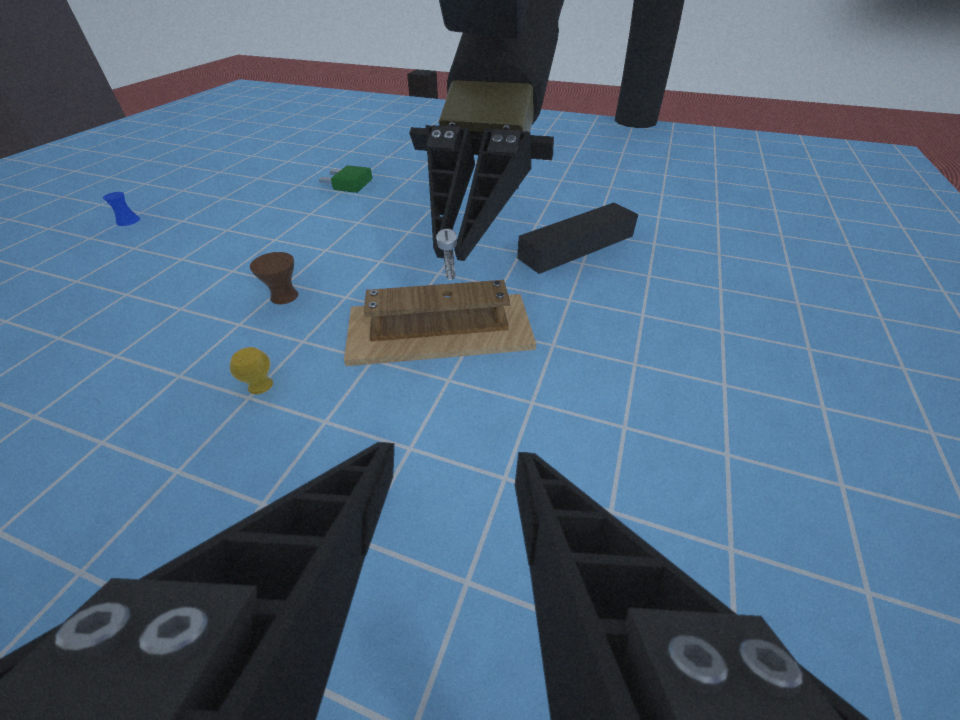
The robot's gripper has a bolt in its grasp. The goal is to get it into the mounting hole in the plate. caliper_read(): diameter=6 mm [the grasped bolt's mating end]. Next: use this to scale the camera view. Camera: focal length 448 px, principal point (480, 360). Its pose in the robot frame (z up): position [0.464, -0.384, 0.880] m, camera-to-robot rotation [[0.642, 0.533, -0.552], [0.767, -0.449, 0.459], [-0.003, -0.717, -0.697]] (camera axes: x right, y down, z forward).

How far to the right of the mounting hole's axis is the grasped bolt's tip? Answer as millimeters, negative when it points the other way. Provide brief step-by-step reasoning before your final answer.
Lower end at (450, 276), mounting hole at (447, 294)
Gap along the axis ≈ 12.0 mm
Pushed straight in, it lands at (451, 292)
Its miss has a component of 4.7 px right
Scale that way ≈ 1.56 px/mm
Offset = 4.7 / 1.56 = 3.0 mm
Final answer: 3.0
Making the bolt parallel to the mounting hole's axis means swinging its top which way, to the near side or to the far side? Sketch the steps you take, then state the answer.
Lower end at (450, 276)
30 mm back along its center line: (447, 241)
If it were straight, that would be at (448, 232)
The difference has a component of 7.1 px to the near side
At about 0.87 px/mm, that's 7.1 / 0.87 = 8.2 mm
Its top leans asin(8.2 / 30) = 16° that way, so its lower end points to the far side
Final answer: Far side
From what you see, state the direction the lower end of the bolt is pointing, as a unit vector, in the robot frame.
[-0.20, 0.18, -0.96]
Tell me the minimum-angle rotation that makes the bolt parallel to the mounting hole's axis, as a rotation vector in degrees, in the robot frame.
[-11, -12, 0]
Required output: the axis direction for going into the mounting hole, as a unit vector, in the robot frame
[0.00, 0.00, -1.00]
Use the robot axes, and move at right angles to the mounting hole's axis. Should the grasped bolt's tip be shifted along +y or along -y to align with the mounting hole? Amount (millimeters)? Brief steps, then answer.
Move right ≈ -3.0 mm, along [0.57, 0.82, 0.00]
Move to the far side ≈ -1.6 mm, along [-0.82, 0.57, 0.00]
y: -3.0 × 0.82 + -1.6 × 0.57 = -3.4 mm
Final answer: 3.4 mm -y
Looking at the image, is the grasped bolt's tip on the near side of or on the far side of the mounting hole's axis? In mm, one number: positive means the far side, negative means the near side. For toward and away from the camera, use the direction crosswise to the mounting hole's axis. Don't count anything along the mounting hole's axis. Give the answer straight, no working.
1.6
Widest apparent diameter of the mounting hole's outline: 10 px
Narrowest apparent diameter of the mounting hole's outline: 6 px
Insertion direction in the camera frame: [0.00, 0.72, 0.70]
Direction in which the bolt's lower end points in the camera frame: [0.01, 0.50, 0.87]
